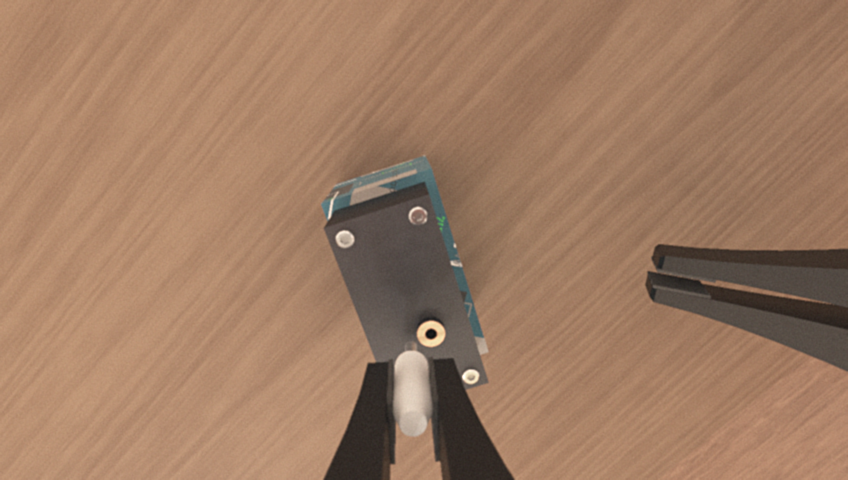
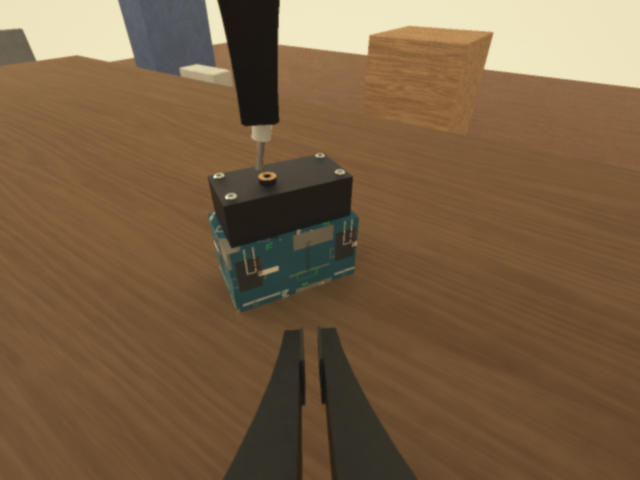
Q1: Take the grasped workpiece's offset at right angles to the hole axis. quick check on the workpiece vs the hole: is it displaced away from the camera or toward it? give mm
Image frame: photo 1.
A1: away from the camera, 4 mm
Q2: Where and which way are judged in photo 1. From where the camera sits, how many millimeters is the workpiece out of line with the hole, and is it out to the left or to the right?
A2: 7 mm, to the left
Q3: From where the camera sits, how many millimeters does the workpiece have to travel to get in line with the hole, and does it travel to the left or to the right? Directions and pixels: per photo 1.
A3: 7 mm, to the right
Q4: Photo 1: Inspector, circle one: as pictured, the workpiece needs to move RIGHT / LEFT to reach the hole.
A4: Right
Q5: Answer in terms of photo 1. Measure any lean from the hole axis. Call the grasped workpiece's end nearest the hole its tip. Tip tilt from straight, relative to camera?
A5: 9° away from the camera.
